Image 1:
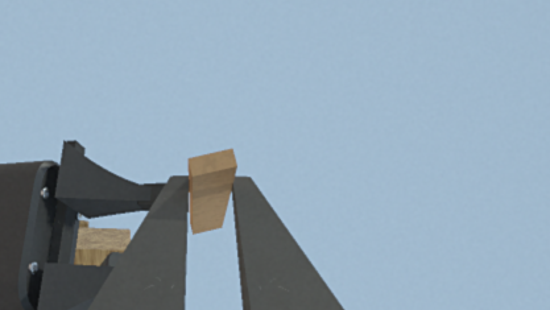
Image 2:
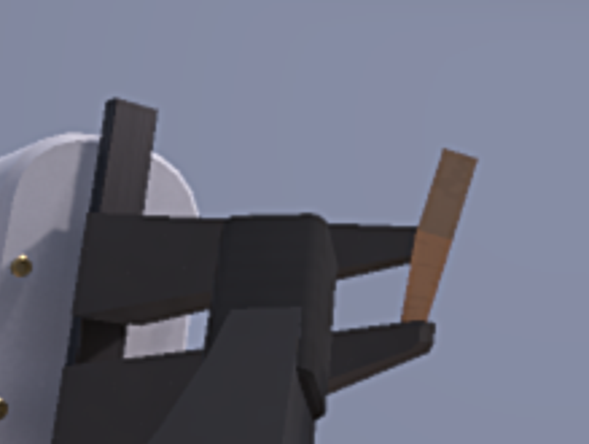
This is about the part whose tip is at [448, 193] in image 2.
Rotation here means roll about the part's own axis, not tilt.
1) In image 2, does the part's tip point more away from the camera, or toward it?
toward
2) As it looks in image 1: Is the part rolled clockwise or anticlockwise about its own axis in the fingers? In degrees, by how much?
14 degrees anticlockwise
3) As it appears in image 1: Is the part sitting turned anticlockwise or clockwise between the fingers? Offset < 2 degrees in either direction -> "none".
anticlockwise
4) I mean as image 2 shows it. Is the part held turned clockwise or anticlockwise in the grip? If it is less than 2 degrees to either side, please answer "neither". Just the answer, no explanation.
clockwise
